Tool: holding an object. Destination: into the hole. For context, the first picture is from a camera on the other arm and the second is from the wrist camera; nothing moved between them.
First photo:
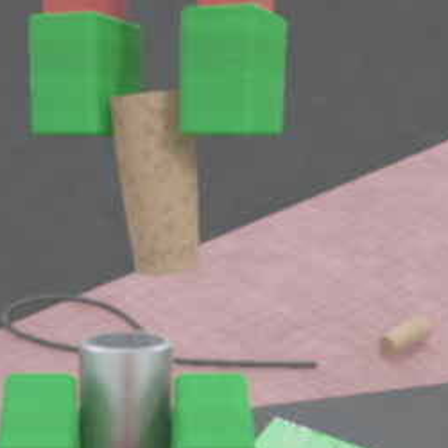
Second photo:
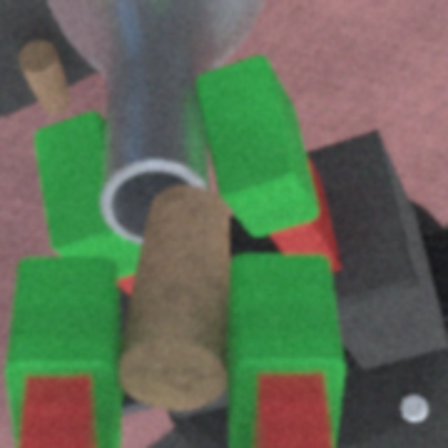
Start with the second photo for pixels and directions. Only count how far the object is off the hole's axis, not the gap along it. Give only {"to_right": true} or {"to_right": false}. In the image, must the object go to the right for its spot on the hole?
{"to_right": false}
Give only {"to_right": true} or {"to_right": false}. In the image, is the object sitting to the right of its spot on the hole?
{"to_right": true}
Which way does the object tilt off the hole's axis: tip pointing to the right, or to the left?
right
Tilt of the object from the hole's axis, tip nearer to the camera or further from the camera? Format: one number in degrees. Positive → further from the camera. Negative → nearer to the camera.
-4
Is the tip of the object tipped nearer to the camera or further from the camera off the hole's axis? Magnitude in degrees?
nearer, 4°
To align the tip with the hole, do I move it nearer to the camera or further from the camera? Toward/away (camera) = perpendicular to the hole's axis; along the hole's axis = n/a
further
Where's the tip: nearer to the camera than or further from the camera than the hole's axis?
nearer
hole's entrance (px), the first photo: (125, 340)
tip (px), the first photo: (167, 268)
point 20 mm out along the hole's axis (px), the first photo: (125, 203)
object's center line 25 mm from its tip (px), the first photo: (150, 95)
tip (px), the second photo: (189, 214)
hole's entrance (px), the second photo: (155, 206)
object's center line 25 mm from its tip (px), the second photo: (172, 374)
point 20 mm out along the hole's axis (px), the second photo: (155, 312)
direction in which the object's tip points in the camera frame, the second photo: [0.09, -0.75, 0.65]
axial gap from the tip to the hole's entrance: 10.0 mm
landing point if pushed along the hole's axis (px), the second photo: (188, 163)
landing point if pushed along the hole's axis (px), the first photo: (166, 333)
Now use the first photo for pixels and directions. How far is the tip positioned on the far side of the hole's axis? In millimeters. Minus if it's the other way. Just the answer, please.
5.0
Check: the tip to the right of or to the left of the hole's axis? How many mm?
right, 6.3 mm
